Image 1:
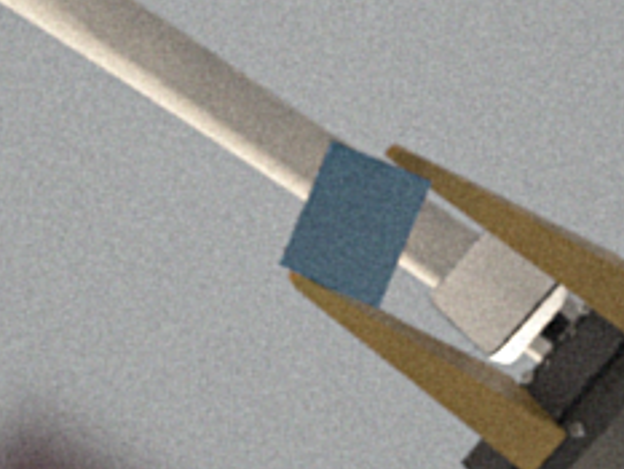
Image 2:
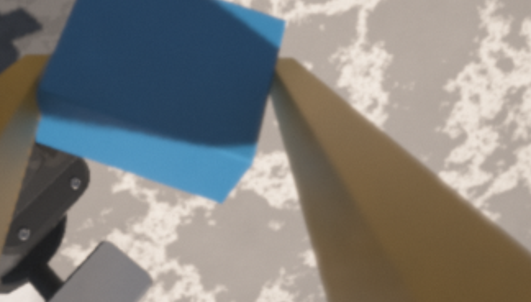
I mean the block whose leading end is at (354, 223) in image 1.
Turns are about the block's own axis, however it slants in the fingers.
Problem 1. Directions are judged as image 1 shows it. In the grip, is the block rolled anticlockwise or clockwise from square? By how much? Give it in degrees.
16° anticlockwise
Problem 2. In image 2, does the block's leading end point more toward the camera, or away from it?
Away
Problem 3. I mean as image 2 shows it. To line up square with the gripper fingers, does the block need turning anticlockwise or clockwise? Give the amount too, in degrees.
16° anticlockwise
